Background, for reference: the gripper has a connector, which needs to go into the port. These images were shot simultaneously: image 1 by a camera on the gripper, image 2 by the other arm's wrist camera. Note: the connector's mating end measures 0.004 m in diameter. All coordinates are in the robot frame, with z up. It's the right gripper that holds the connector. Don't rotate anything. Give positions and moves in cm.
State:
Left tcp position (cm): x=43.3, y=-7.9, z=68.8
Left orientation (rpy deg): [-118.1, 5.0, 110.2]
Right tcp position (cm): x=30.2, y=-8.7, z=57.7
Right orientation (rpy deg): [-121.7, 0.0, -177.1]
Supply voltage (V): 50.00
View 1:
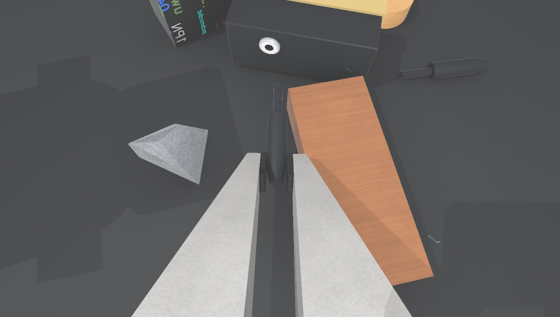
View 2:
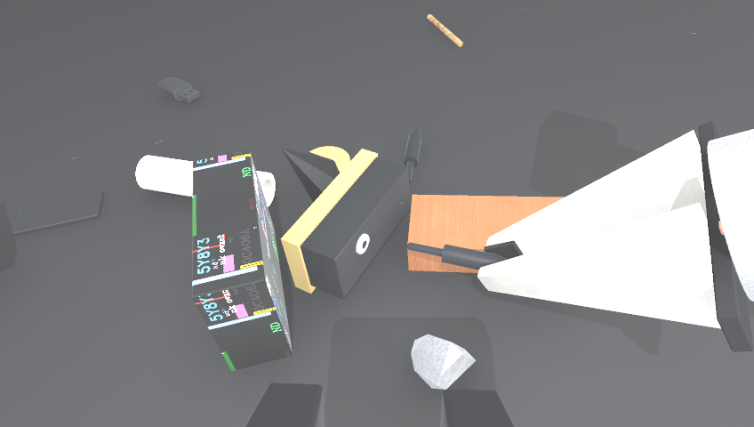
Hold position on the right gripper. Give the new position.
x=30.2, y=-8.7, z=57.7
